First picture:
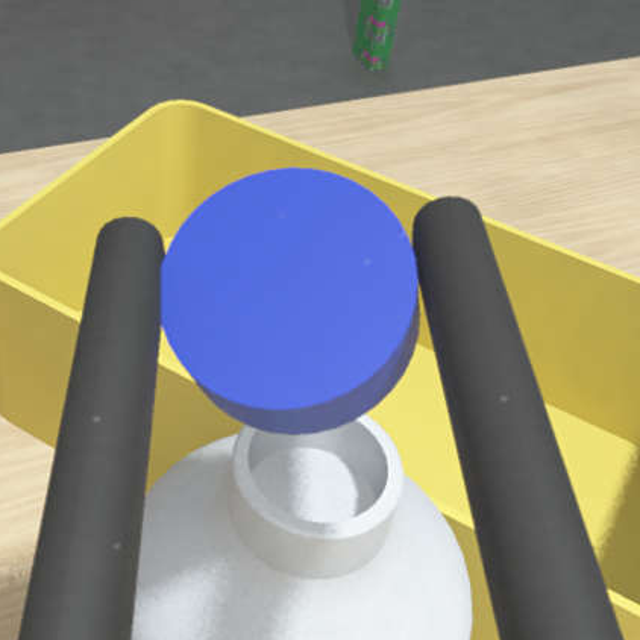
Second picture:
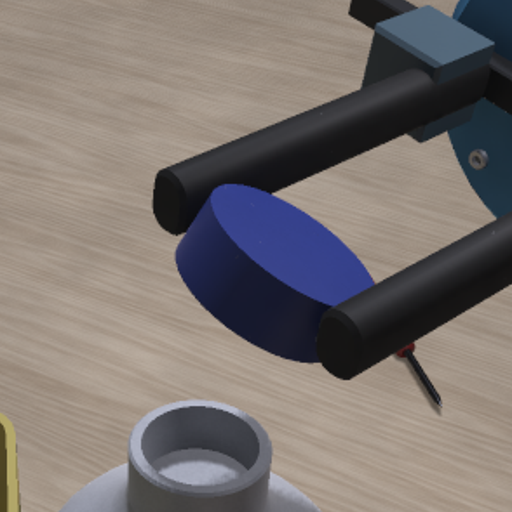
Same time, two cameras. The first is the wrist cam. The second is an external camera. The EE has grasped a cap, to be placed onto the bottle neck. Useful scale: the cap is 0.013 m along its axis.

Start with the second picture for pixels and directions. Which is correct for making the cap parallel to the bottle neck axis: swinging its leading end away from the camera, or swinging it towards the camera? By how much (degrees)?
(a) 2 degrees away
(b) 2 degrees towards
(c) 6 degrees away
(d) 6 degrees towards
c

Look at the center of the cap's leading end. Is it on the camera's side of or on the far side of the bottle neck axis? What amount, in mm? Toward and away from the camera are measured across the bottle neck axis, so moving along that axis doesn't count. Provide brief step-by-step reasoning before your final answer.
The second picture: leading end at [256, 298], bottle neck at [200, 444]
The first picture: leading end at [297, 316], bottle neck at [318, 461]
Let g be the gap along the axis, d the offset away from the second picture's camera, and s the offset to the right in the second picture
s ≈ 8.8 mm
In the second picture it looks 27.3 mm out along the axis: 0.75 g + 0.66 d - 0.02 s = 27.3
In the first picture it looks 19.3 mm out along the axis: 0.61 g - 0.41 d - 0.68 s = 19.3
Solving: g = 39.4 mm, d = -3.1 mm
Answer: camera's side, 3.1 mm

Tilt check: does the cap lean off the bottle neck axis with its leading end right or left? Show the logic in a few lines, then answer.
Leading end at [256, 298]
10 mm back along its center line: [286, 256]
If it were straight, that would be at [260, 251]
The difference has a component of 26.0 px right
At about 5.61 px/mm, that's 26.0 / 5.61 = 4.6 mm
Its top leans asin(4.6 / 10) = 27° that way, so its leading end points left
Answer: left

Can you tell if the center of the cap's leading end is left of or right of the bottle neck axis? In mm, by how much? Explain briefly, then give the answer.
Leading end at [256, 298], bottle neck at [200, 444]
Gap along the axis ≈ 39.2 mm
Pushed straight on, it lands at [242, 456]
Its miss has a component of 43.0 px right
Scale that way ≈ 4.88 px/mm
Offset = 43.0 / 4.88 = 8.8 mm
Answer: right, 8.8 mm

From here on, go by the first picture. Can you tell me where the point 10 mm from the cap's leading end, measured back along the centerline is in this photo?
[287, 289]

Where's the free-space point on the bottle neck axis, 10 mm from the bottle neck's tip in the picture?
[325, 424]

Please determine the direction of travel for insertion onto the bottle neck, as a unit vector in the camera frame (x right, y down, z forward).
[-0.07, 0.77, 0.64]

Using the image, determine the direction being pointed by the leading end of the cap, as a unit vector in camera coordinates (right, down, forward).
[0.21, 0.44, 0.87]

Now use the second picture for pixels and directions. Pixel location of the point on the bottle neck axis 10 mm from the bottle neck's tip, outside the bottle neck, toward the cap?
[202, 406]

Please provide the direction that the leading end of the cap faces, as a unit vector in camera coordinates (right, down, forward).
[-0.50, 0.73, 0.46]

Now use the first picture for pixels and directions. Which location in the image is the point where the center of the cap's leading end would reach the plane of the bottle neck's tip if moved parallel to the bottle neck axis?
[271, 479]

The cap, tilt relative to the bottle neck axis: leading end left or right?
right

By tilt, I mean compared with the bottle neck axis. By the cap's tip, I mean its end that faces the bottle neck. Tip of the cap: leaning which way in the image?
Right
